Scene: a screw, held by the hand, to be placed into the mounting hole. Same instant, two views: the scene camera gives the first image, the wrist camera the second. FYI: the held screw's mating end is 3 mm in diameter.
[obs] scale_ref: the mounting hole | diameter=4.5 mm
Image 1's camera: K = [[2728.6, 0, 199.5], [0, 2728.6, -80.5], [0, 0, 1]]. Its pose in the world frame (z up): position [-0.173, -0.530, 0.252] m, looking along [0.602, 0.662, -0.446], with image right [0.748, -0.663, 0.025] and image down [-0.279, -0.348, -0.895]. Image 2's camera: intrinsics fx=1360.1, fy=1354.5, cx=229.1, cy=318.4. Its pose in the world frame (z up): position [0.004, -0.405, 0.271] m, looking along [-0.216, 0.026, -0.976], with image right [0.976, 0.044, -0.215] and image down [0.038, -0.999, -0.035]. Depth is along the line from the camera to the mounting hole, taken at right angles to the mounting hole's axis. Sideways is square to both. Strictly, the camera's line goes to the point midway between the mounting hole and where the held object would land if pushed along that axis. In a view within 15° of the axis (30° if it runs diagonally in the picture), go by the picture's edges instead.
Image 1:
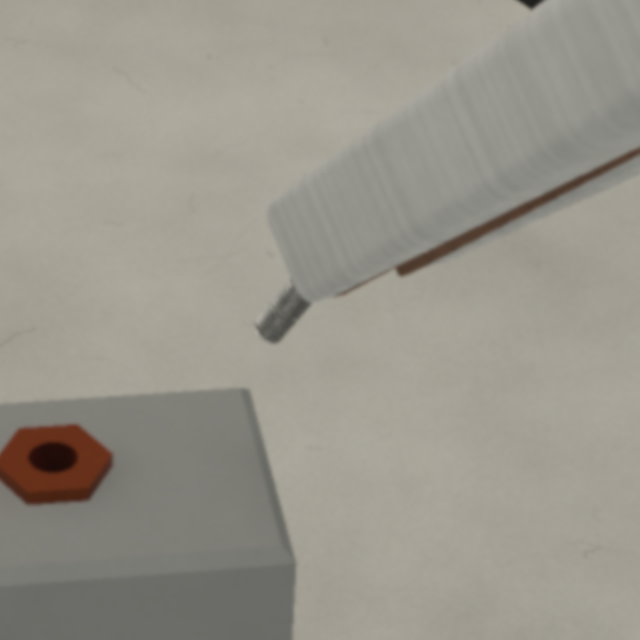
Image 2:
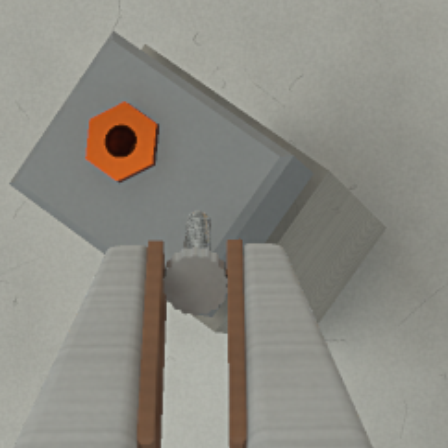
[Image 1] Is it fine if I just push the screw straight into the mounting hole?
No. Tilt the screw's back end 28 degrees left and 13 degrees to the far side, pivoting on its tip. Shift the screw 19 mm left and 1 mm to the near side. Then slide it straight in.
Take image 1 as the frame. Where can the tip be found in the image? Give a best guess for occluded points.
(267, 331)
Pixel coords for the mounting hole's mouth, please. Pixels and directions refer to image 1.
(53, 457)
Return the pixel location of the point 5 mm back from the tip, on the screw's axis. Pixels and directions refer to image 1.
(296, 296)
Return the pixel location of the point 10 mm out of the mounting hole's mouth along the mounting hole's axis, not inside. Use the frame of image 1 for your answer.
(53, 365)
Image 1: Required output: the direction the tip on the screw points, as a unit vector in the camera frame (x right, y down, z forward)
[-0.49, 0.67, 0.56]
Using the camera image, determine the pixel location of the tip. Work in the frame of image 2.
(198, 221)
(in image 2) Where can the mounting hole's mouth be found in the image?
(120, 141)
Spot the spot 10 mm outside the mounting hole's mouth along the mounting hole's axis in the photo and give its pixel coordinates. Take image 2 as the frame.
(97, 128)
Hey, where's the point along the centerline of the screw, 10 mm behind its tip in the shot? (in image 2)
(196, 254)
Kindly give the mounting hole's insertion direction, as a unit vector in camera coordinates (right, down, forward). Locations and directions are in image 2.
[0.21, 0.03, 0.98]
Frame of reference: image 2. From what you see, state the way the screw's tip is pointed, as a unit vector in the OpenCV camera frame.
[0.00, -0.43, 0.90]
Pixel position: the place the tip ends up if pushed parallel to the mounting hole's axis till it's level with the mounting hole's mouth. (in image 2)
(223, 232)
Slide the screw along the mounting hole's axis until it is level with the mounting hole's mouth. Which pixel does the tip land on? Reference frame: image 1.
(261, 456)
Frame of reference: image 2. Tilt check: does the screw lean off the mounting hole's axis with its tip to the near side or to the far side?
far side
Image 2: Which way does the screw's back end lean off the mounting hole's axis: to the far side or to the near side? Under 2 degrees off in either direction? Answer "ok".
near side
